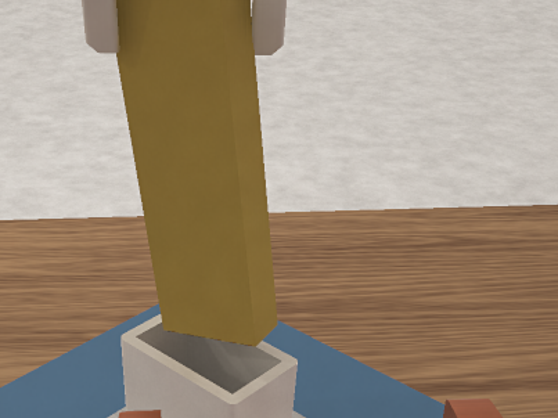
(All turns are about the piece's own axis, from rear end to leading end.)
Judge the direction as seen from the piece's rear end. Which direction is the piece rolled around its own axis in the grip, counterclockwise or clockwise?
clockwise
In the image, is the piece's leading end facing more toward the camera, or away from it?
away
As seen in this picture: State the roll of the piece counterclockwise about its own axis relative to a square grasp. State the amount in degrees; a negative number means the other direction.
-29.8
